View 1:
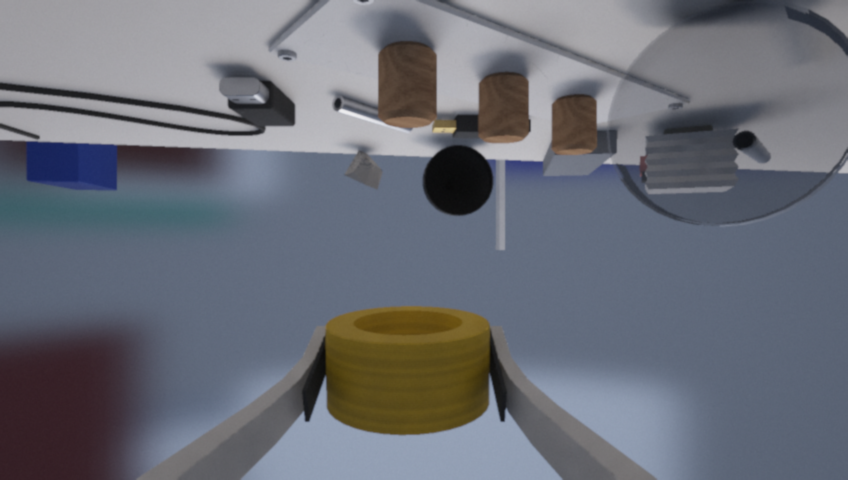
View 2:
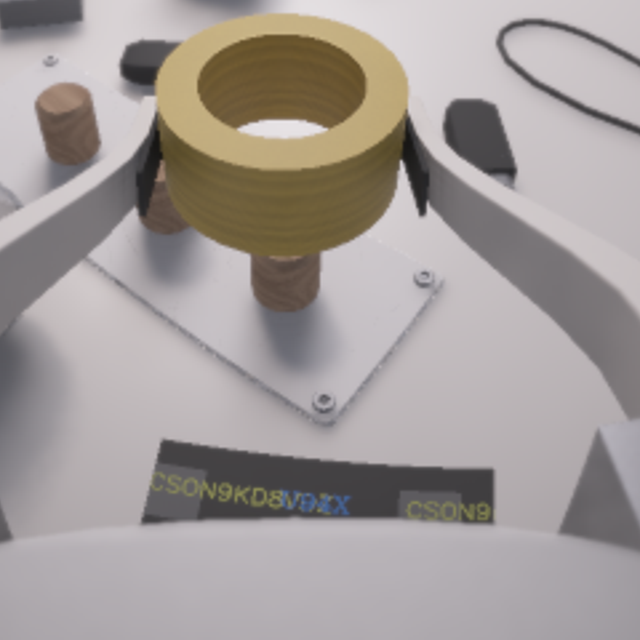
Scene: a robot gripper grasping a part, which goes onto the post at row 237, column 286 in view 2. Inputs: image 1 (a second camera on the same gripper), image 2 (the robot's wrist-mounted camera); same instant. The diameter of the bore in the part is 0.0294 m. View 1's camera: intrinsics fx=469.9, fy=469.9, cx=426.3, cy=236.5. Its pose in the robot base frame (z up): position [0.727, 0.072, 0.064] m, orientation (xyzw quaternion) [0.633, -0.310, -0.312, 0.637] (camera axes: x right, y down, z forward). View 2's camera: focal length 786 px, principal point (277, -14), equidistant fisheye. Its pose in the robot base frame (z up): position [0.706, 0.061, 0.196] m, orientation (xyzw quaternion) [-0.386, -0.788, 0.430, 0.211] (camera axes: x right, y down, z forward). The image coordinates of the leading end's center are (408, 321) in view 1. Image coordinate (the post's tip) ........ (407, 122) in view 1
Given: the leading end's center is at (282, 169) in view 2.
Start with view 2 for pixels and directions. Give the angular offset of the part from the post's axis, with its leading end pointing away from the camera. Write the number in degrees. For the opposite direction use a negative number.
-2
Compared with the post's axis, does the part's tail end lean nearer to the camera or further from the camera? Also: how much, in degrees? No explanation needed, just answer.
further, 2 deg
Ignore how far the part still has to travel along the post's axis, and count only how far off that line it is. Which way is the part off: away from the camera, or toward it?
toward
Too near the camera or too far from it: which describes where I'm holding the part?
Too near the camera.
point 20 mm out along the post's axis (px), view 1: (407, 181)
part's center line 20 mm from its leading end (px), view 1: (408, 394)
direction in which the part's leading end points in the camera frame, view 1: [0.00, -1.00, -0.05]
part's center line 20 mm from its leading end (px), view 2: (282, 86)
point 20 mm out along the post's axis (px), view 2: (286, 188)
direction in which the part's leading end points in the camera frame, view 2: [0.00, 0.86, 0.51]
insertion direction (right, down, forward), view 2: [0.00, 0.84, 0.54]
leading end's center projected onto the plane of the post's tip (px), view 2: (281, 338)
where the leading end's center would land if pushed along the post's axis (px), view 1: (408, 94)
